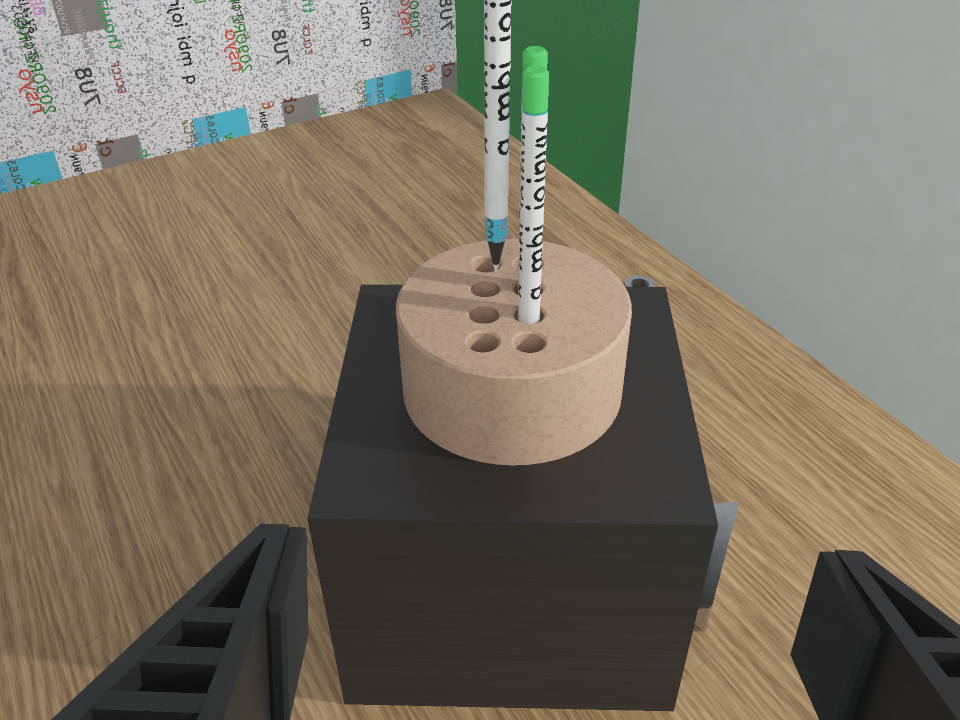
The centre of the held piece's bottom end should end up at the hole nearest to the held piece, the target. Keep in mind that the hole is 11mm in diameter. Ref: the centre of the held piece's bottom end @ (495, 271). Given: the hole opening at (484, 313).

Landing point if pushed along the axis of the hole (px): (495, 308)

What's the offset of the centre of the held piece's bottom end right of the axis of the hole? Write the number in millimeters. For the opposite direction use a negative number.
4

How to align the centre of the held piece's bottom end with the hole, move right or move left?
Left
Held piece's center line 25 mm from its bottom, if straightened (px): (496, 210)
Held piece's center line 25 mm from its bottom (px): (496, 210)

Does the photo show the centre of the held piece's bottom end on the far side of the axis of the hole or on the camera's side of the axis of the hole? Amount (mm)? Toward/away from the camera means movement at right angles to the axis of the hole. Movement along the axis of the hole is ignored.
3 mm to the far side
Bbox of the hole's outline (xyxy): [469, 304, 499, 322]
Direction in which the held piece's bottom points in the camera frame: [0.00, 0.77, 0.64]
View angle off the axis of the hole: 53 deg
